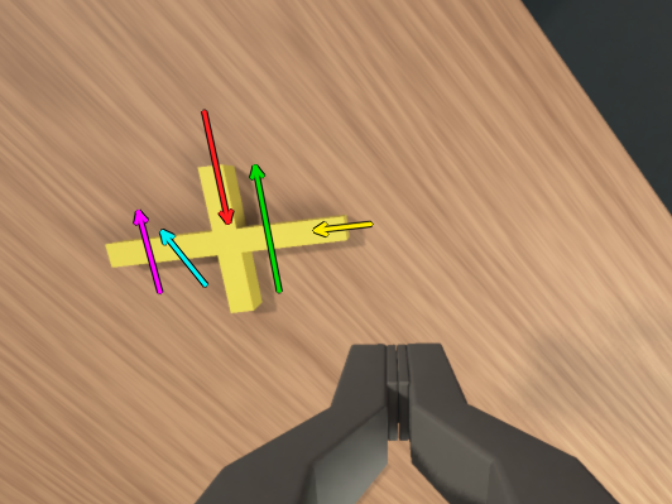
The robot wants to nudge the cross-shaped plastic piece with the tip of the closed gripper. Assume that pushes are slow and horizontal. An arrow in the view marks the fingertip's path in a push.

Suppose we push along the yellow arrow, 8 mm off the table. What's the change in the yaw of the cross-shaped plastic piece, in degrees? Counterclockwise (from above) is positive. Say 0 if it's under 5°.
0
